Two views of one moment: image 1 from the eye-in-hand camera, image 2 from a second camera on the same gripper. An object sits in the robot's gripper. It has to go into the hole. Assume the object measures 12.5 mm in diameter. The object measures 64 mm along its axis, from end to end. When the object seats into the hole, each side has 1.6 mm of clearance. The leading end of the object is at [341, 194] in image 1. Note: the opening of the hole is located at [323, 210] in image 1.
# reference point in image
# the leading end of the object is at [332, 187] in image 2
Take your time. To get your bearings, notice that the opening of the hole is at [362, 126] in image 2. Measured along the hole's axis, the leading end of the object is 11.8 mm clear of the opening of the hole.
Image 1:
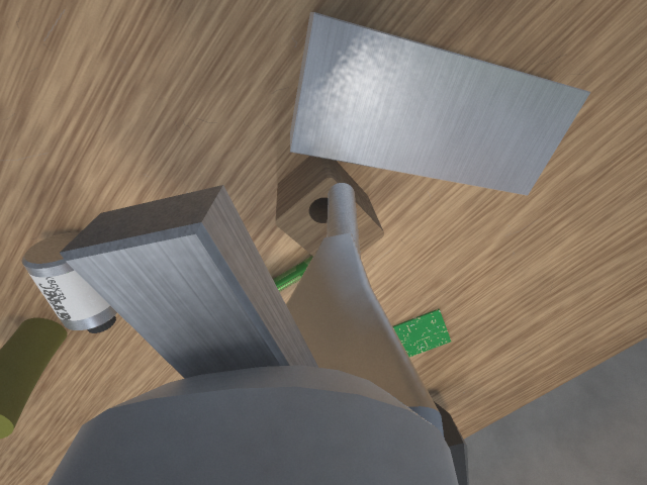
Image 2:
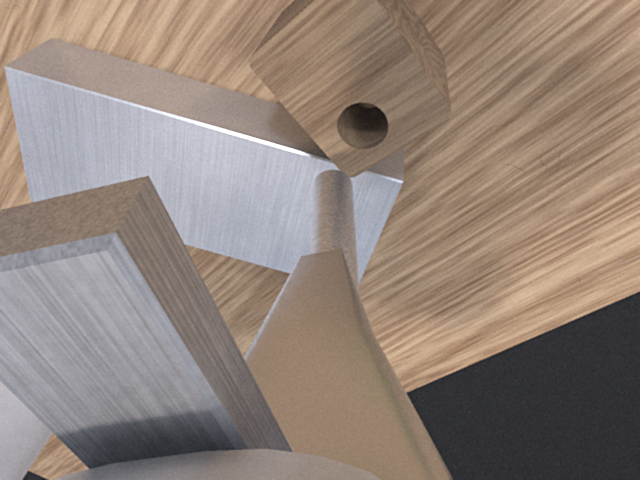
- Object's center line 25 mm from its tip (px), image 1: [342, 225]
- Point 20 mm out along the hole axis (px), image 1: [327, 231]
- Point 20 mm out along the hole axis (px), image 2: [356, 160]
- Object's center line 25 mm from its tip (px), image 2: [332, 235]
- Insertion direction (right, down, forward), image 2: [0.15, -0.64, 0.75]
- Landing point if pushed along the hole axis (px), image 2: [337, 167]
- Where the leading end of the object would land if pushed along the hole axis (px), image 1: [338, 183]

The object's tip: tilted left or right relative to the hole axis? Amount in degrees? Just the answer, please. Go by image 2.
Left, 6.5°

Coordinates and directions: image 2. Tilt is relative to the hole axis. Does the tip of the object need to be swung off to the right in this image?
Yes.

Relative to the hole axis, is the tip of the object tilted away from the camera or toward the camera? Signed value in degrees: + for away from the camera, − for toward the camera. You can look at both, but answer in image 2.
+3.8

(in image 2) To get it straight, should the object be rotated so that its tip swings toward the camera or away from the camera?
Toward the camera

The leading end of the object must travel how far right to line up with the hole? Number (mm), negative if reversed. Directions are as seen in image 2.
+5

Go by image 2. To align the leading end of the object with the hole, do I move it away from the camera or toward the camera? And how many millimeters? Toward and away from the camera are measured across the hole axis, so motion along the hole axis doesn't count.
Toward, 16 mm

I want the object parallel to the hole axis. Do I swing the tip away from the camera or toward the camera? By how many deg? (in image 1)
Away, 1.4°

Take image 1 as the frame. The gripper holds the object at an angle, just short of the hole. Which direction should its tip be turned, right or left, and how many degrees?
Left, 7.4 degrees

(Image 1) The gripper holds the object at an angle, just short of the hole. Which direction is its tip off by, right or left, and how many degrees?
Right, 7.4 degrees
